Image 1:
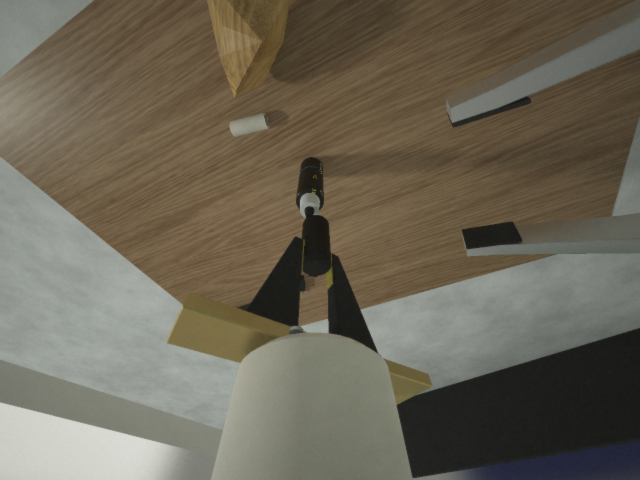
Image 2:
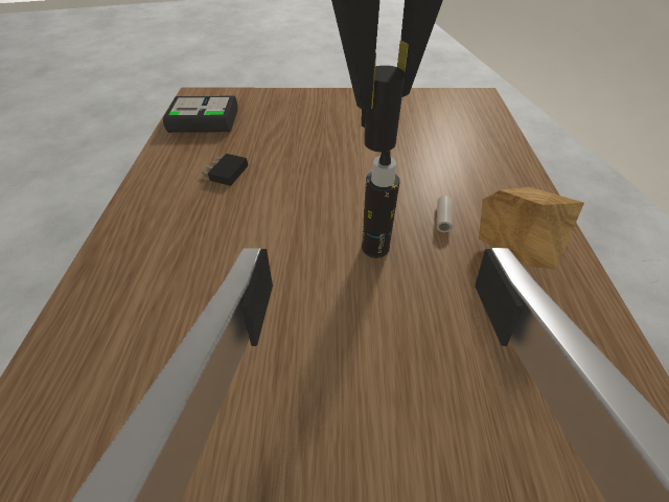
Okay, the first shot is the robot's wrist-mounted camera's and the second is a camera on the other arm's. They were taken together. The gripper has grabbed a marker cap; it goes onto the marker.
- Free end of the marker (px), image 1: (309, 217)
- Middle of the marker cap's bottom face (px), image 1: (315, 225)
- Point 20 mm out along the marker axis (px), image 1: (308, 233)
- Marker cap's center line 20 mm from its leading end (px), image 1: (315, 243)
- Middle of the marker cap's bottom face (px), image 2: (379, 142)
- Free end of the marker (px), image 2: (386, 149)
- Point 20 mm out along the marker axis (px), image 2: (389, 118)
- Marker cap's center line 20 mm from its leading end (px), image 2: (382, 110)
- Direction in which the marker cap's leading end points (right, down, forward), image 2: [-0.01, 0.64, 0.77]
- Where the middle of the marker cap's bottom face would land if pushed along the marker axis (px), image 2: (379, 152)
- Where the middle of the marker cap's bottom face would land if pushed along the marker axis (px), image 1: (315, 220)

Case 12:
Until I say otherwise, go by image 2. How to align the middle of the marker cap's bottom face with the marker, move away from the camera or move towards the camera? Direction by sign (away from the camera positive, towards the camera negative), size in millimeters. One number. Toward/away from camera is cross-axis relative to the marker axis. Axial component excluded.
3.8

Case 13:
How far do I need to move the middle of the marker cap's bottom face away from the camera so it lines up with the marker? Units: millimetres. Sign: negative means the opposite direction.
3.8
